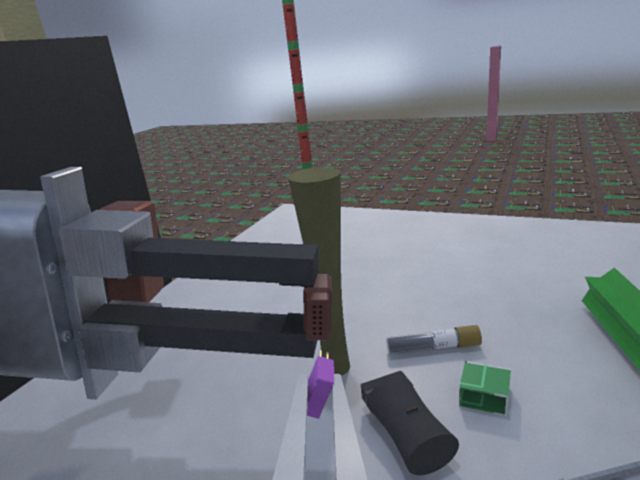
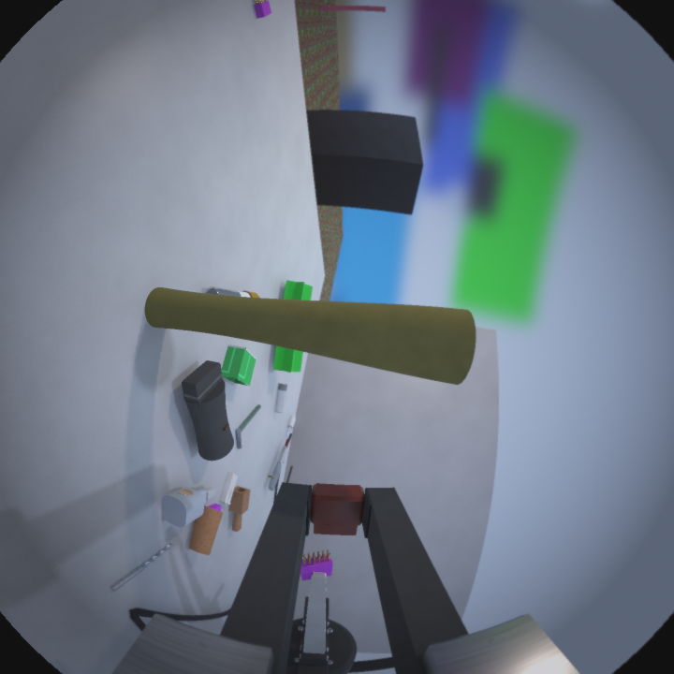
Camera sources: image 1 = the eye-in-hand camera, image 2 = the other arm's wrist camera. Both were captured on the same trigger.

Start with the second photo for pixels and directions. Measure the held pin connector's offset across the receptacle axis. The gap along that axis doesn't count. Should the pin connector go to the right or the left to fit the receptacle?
It should go to the right.
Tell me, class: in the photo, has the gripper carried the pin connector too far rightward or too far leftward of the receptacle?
It has carried it too far leftward.
